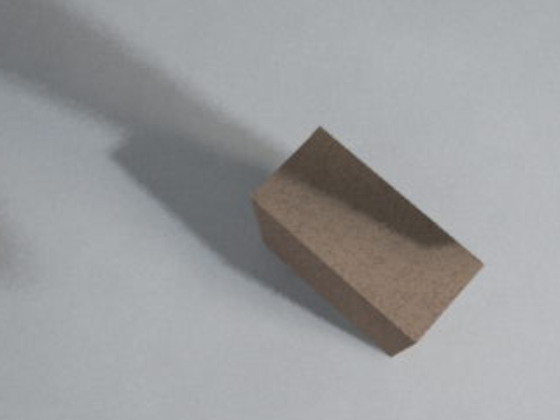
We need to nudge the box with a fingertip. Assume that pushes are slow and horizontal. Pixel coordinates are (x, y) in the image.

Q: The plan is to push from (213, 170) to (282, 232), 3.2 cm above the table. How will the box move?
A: It slides, and turns counterclockwise by about 5° (seen from above).
